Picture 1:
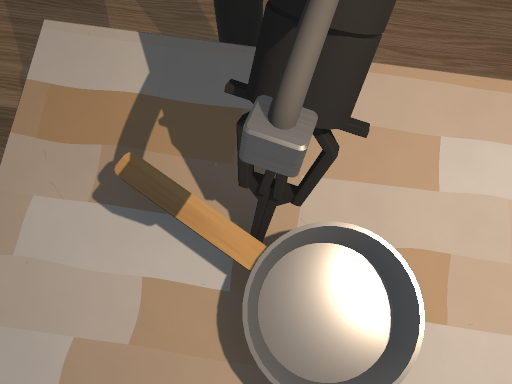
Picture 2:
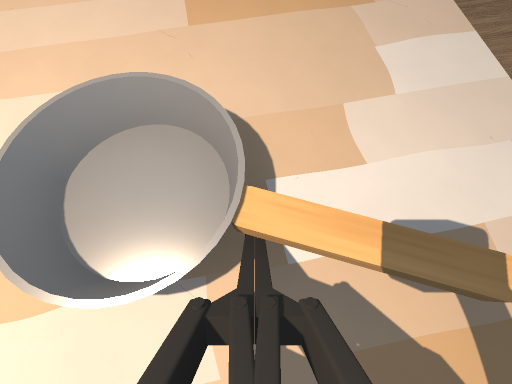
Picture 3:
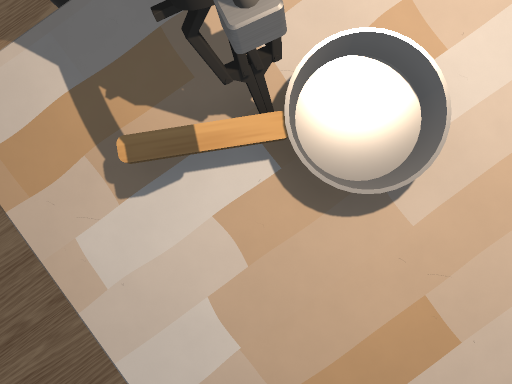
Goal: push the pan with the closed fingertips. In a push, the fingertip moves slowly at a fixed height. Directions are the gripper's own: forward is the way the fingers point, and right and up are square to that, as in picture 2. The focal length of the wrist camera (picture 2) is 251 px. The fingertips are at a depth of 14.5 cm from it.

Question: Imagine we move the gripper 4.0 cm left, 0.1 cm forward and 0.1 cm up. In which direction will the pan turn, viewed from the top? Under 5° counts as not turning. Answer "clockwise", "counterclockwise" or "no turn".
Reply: clockwise

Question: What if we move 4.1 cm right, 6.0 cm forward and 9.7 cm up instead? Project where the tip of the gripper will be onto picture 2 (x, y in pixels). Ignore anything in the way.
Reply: (316, 66)
